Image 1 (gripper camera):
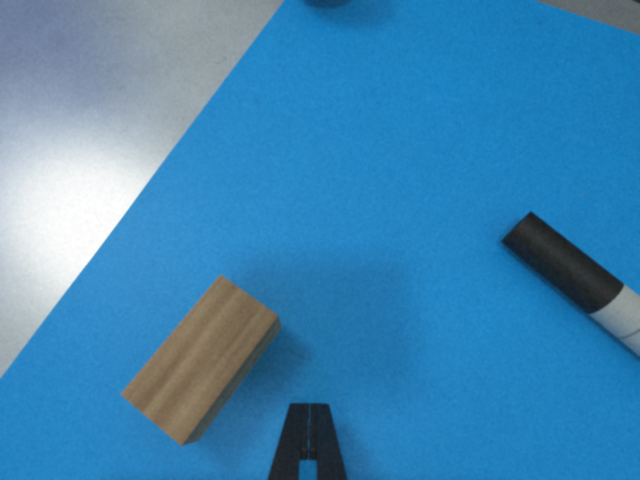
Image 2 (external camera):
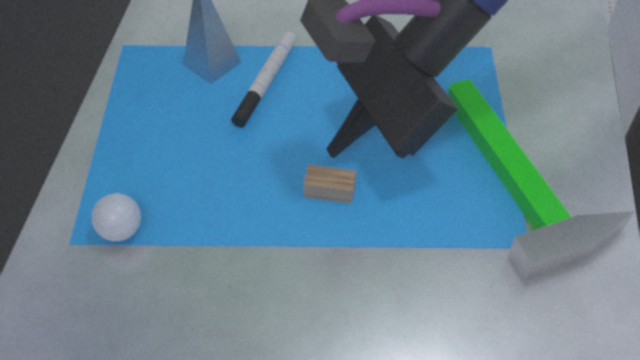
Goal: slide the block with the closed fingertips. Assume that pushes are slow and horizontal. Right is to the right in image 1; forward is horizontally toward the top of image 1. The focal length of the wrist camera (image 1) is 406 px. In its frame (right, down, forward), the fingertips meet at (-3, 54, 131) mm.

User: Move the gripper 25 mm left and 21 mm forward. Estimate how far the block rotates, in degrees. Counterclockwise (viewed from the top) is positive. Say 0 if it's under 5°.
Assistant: 25

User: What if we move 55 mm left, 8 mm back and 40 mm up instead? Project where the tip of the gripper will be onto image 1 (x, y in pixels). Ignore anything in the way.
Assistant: (58, 447)

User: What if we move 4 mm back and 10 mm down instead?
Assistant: (309, 419)

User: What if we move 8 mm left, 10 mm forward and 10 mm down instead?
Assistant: (287, 377)

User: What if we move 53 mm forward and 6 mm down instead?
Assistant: (310, 258)
